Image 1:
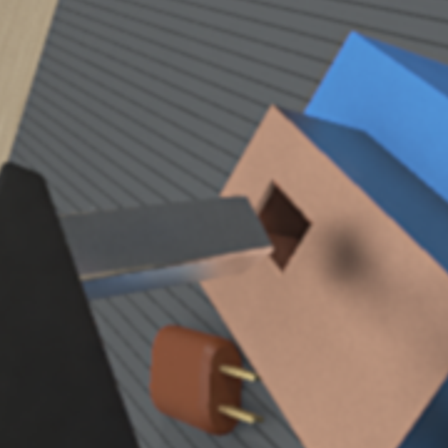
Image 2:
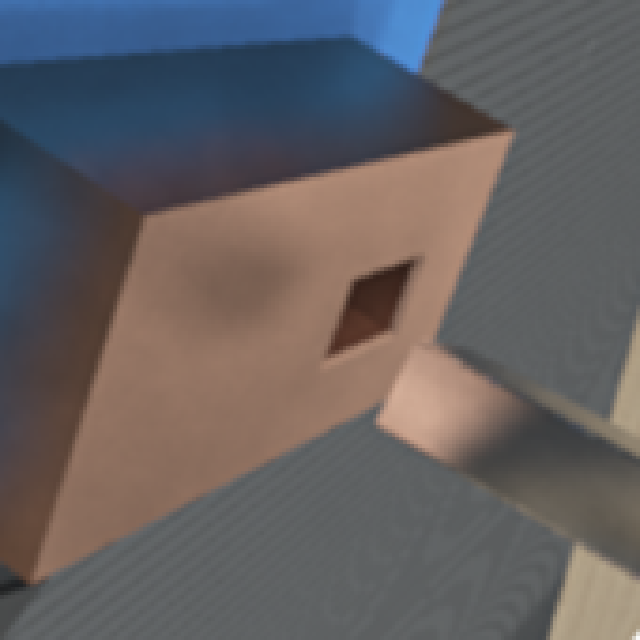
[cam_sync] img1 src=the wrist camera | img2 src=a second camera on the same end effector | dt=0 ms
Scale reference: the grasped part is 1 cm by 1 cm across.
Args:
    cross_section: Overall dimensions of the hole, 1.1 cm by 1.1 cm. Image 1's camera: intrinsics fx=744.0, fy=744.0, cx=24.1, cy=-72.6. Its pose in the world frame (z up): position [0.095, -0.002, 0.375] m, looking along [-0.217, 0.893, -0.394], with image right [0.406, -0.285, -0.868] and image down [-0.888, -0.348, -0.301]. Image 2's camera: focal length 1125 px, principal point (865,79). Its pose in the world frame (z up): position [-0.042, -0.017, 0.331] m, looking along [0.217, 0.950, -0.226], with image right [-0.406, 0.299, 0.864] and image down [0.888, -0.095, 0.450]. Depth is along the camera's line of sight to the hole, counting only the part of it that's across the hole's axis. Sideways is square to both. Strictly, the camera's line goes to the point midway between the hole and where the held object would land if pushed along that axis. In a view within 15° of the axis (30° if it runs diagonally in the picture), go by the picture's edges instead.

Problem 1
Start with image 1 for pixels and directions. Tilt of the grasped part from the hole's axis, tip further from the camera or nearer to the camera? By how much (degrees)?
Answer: Further, 1 deg
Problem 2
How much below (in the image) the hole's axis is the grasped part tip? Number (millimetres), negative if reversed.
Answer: +2.3
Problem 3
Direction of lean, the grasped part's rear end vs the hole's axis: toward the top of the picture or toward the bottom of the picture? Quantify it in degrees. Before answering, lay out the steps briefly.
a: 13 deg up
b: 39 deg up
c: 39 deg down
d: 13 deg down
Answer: Tip at (242,234)
30 mm back along its center line: (98,254)
If it were straight, that would be at (99,207)
The difference has a component of 46.4 px toward the bottom of the picture
At about 6.87 px/mm, that's 46.4 / 6.87 = 6.8 mm
Its rear end leans asin(6.8 / 30) = 13° that way, so its tip points toward the top of the picture
So: d
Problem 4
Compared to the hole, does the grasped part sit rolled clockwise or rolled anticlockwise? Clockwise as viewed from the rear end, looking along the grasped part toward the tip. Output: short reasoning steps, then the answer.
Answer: Across its tip, its midline runs from (229,206) to (256,262)
Matched to the hole, that would run from (224,214) to (262,255)
So it's rolled about 23° clockwise
So: Clockwise
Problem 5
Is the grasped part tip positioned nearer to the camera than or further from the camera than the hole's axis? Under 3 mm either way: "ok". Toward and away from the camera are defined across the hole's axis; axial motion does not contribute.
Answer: Nearer
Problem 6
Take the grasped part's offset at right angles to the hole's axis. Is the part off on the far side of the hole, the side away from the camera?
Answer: No
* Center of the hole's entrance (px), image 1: (276,226)
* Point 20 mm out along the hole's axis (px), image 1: (192,210)
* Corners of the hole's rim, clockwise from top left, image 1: (272,183), (308,223), (279,272), (246,229)
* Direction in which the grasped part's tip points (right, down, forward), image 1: [0.88, 0.09, 0.47]
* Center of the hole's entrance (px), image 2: (375,310)
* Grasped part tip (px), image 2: (425,386)
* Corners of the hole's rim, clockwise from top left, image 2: (355,283), (421,258), (393,334), (326,364)
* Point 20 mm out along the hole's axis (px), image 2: (509,397)
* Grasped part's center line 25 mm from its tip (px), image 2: (601,484)
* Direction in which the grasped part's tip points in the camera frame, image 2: [-0.87, -0.29, 0.39]
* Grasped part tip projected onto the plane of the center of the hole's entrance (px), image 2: (339,329)
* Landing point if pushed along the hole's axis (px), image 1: (295,243)
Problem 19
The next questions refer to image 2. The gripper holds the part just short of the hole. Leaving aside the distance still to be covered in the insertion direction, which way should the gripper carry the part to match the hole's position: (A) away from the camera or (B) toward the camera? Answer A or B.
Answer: A
